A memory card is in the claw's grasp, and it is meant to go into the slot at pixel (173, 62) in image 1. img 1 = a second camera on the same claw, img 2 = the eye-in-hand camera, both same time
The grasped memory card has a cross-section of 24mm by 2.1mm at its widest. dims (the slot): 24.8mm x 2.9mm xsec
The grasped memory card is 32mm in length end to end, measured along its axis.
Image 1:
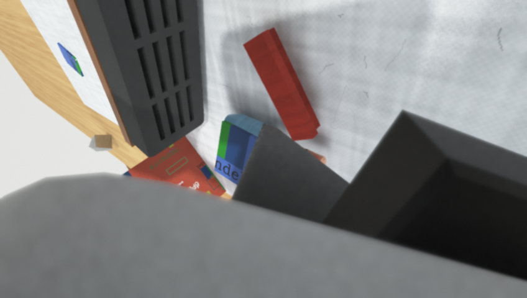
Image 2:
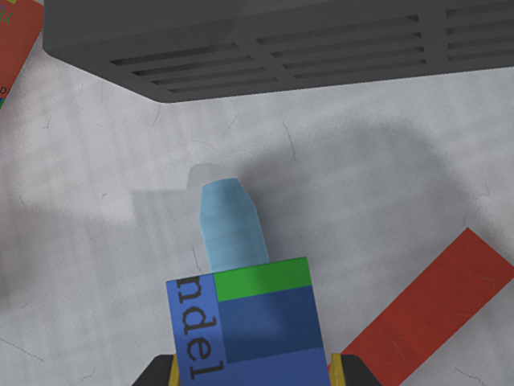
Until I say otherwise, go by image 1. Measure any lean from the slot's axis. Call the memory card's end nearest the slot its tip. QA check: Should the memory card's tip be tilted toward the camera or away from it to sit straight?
The tip should be tilted 8.1° toward the camera.

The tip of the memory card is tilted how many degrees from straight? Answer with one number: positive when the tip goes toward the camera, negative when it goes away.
-8.1°

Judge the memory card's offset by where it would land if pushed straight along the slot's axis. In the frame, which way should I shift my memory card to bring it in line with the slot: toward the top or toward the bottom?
top

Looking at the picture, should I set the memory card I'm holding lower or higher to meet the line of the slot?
higher

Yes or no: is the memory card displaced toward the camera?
No

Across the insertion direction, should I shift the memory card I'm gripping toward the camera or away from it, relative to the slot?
I should shift it toward the camera.

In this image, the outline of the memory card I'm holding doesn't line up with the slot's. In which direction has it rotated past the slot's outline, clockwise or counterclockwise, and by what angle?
Clockwise, 21.7°.

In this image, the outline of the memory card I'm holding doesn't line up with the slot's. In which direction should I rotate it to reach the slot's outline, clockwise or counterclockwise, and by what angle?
Counterclockwise, 21.7°.

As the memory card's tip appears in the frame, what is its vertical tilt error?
Tip tilted down

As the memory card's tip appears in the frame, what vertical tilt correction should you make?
Tip tilted up

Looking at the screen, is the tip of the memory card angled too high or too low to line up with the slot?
Too low
